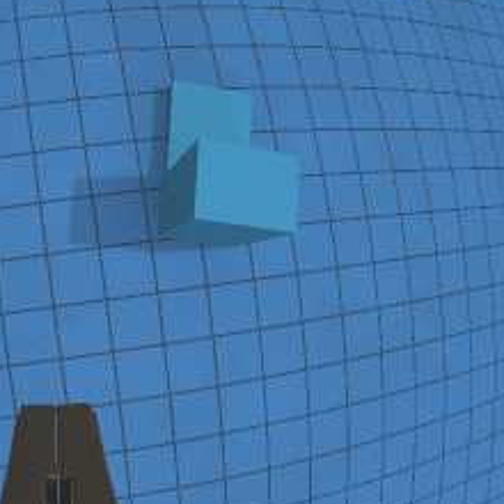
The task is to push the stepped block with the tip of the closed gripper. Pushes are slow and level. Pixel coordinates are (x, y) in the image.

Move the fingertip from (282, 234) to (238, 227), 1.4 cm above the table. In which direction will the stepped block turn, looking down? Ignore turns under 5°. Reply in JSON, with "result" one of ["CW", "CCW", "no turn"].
{"result": "CW"}
